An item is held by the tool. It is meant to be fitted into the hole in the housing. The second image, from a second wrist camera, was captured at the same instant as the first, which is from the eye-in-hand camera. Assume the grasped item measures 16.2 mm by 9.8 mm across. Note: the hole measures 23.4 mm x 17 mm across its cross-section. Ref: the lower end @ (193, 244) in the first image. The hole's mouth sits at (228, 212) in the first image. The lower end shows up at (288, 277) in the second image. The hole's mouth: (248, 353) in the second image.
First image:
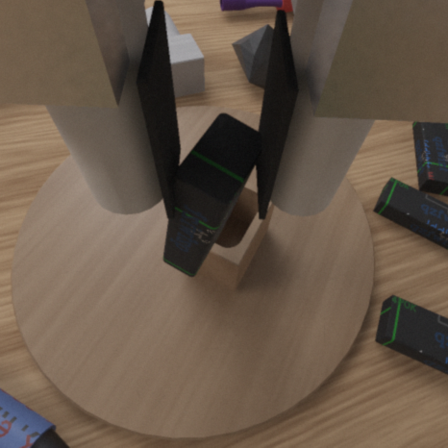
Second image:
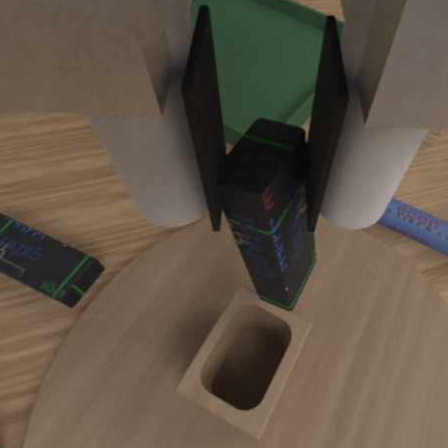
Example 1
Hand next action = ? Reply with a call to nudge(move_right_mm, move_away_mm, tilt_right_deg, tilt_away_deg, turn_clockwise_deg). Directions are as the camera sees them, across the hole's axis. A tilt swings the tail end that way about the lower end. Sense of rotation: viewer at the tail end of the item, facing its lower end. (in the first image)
nudge(10.4, 15.8, -9, 6, 1)

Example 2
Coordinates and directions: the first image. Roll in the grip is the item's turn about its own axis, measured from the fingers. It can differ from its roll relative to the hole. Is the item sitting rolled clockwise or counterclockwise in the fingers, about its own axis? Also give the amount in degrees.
28° clockwise
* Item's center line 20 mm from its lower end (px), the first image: (203, 215)
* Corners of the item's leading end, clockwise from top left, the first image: (192, 212), (222, 229), (193, 279), (160, 260)
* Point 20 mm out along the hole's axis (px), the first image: (230, 176)
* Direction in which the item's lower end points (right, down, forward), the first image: [-0.27, 0.47, 0.84]
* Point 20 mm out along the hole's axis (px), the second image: (245, 334)
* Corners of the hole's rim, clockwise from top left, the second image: (243, 298), (298, 327), (253, 418), (192, 382)
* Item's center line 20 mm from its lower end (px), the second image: (278, 235)
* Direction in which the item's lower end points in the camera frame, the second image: [0.07, 0.62, 0.78]
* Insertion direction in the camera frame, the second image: [-0.11, 0.56, 0.82]
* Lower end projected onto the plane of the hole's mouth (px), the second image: (285, 291)
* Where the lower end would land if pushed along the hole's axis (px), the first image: (194, 258)

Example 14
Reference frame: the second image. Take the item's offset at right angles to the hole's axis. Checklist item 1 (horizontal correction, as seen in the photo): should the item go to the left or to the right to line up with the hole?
Left

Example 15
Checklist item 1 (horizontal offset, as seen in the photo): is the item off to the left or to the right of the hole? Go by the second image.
Right
